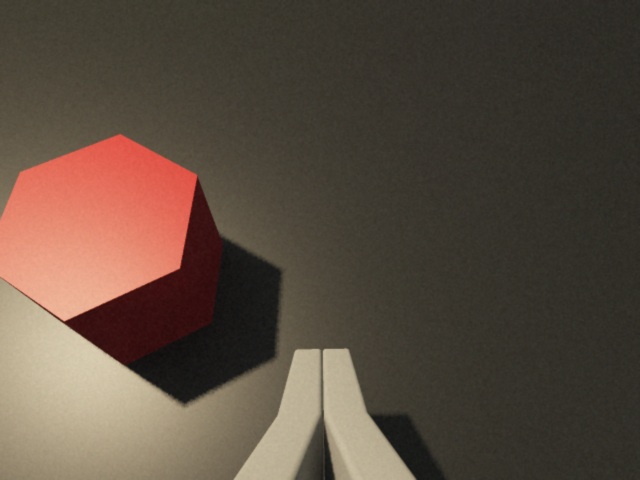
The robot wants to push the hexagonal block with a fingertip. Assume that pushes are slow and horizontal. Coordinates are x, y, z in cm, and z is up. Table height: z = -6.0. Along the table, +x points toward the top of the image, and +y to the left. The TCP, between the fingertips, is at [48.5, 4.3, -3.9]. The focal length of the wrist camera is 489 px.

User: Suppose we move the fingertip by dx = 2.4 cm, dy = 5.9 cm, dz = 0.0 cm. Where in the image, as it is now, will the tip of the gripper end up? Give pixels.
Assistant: [76, 280]

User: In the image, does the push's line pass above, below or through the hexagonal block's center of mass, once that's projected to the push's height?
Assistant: Below it

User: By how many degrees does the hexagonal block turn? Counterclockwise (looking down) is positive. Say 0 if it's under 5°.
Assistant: -28

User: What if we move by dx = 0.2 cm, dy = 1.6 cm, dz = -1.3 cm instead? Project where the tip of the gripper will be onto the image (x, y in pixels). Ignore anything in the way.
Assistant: [254, 386]
